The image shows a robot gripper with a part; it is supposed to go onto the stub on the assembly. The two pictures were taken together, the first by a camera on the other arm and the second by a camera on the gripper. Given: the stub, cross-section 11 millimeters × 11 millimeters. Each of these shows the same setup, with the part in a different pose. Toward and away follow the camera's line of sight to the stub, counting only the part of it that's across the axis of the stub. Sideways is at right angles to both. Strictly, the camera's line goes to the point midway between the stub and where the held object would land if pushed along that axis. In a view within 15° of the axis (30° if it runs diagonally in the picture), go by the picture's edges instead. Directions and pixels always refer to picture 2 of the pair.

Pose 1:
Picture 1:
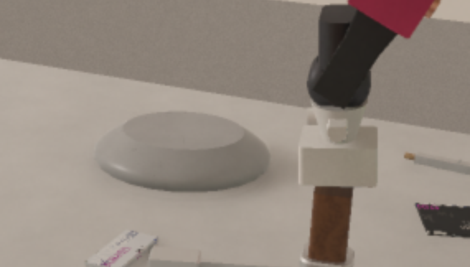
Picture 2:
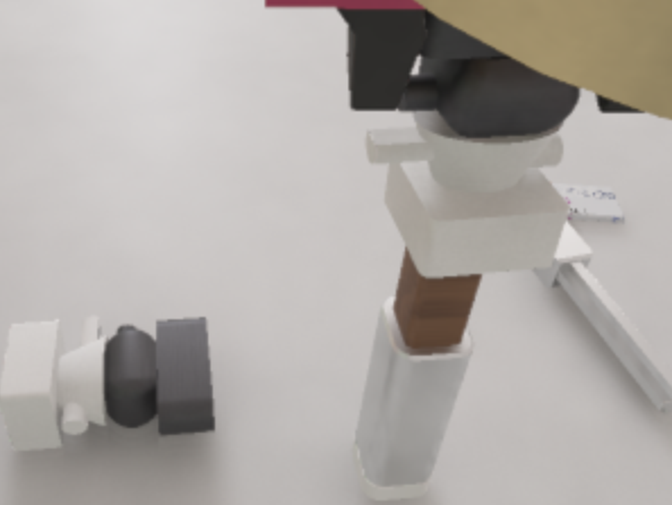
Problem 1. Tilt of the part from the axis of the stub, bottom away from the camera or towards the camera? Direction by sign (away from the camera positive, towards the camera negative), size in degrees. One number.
-4
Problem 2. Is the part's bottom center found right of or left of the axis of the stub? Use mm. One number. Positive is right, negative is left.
1.9
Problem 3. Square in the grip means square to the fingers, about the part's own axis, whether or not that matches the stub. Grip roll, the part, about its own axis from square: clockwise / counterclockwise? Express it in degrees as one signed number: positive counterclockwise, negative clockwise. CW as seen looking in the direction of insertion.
7

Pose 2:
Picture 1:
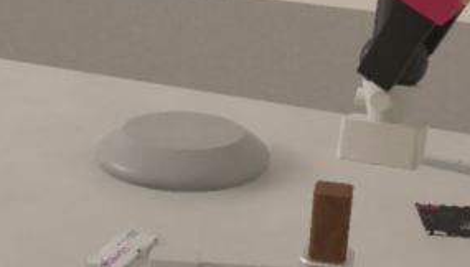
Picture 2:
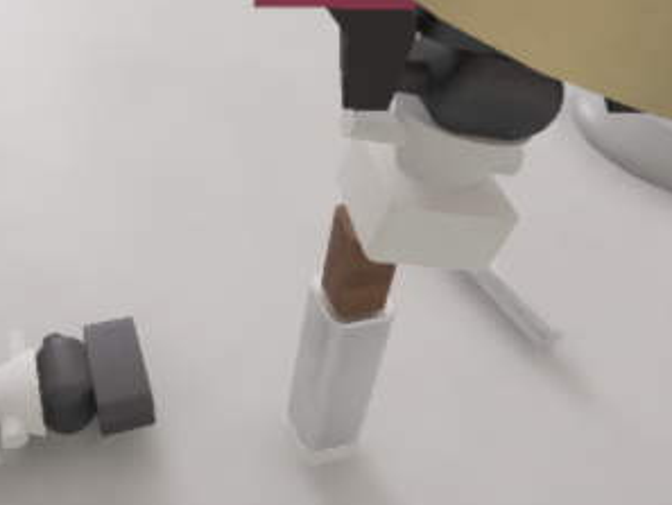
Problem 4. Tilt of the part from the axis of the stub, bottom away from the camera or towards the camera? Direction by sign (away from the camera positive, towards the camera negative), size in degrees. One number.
-5
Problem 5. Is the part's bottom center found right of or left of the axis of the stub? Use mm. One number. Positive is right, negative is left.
6.3
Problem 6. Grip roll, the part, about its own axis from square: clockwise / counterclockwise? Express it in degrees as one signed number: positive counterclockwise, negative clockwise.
9

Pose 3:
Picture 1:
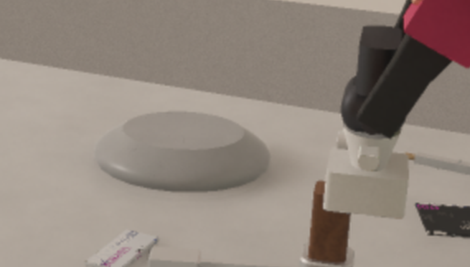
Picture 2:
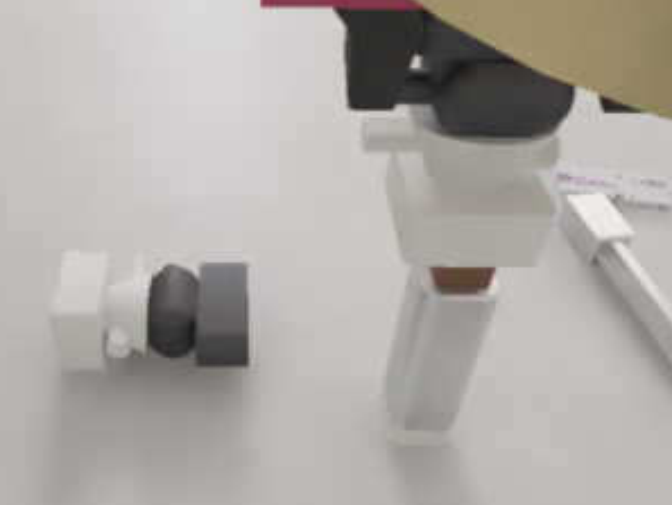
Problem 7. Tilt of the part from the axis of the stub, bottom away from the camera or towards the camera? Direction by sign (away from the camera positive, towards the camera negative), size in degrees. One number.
0
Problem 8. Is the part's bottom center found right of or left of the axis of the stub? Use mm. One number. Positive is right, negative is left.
-2.5
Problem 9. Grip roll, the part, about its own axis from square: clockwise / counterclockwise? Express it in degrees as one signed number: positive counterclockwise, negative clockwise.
0

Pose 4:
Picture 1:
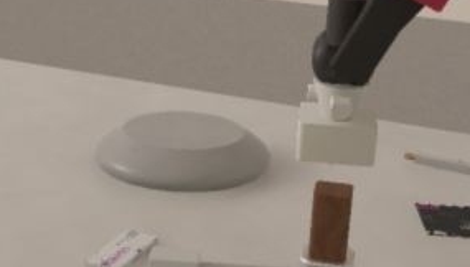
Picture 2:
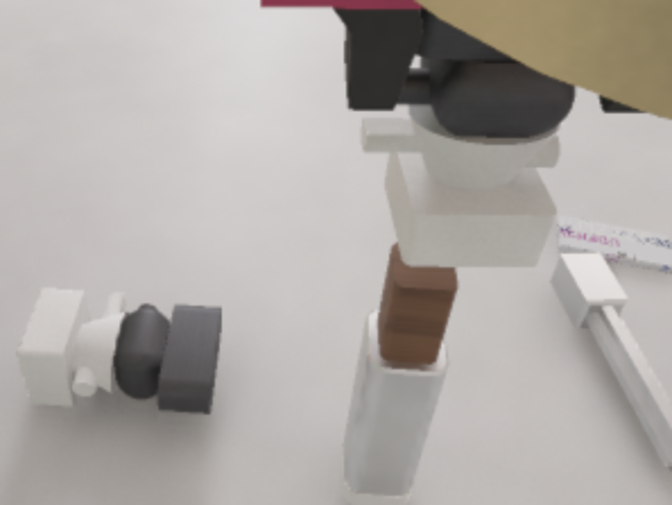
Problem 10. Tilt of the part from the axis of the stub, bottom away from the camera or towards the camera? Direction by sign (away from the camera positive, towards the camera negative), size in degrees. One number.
0
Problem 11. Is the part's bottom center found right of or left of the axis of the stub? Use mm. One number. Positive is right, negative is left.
3.4
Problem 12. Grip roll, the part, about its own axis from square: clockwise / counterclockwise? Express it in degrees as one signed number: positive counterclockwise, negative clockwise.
0
